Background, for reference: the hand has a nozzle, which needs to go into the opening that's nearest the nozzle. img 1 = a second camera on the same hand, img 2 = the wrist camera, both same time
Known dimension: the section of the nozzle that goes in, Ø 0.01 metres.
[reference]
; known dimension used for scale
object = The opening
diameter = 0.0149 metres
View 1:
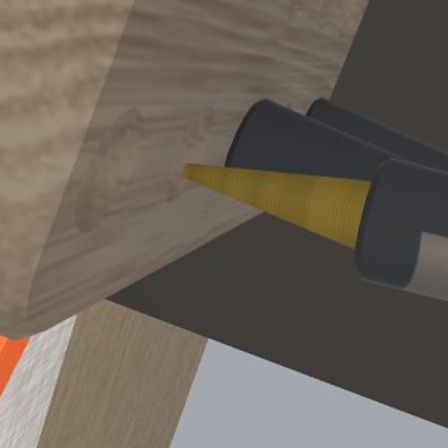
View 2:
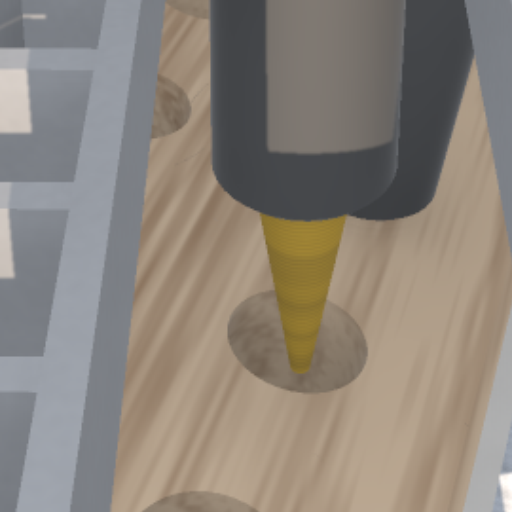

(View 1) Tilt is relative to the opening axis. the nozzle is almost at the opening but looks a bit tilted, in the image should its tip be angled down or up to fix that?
its tip should be angled up.
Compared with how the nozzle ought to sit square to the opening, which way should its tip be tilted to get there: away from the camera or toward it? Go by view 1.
Toward it
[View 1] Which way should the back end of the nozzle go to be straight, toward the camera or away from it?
Away from the camera, by 5.2°.
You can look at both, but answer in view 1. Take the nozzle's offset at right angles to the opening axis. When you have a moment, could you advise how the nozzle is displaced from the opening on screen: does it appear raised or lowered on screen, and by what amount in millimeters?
Lowered, 2 mm
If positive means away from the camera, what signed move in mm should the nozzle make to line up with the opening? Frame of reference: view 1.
+5 mm
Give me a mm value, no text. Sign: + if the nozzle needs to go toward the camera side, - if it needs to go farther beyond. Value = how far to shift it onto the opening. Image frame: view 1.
-5
